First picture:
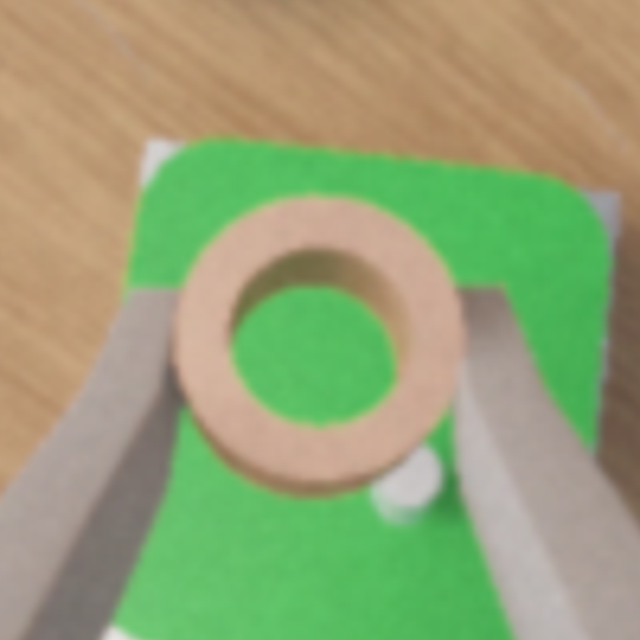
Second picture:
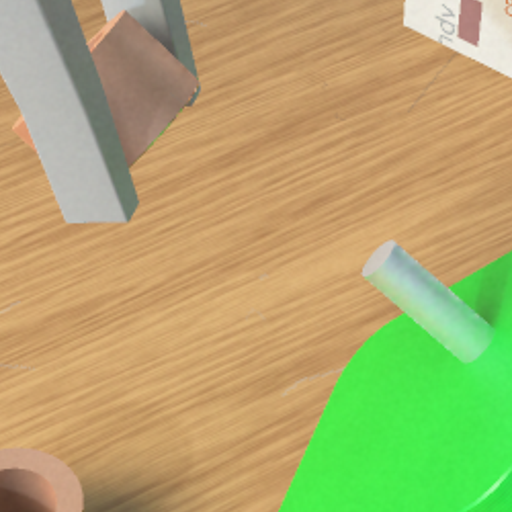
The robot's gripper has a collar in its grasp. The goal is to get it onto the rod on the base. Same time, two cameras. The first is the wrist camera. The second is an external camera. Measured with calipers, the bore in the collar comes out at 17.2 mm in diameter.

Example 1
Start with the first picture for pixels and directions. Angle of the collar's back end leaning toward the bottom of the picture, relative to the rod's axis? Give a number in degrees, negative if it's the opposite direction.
0
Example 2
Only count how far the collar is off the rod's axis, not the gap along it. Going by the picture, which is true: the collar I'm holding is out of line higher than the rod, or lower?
higher
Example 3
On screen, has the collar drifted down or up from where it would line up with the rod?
Up
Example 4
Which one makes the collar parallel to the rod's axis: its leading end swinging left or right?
right
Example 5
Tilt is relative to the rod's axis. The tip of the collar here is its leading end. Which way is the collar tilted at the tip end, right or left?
Left
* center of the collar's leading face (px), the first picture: (312, 369)
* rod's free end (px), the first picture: (407, 473)
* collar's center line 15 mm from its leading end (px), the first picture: (319, 339)
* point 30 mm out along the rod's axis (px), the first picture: (414, 438)
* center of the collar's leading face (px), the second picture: (143, 140)
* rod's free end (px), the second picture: (378, 258)
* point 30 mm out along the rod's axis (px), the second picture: (250, 147)
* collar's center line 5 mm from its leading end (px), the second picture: (121, 119)
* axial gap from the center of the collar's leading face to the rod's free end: 45.5 mm
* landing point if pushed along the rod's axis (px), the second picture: (344, 311)
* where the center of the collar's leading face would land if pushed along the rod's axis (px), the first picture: (323, 435)
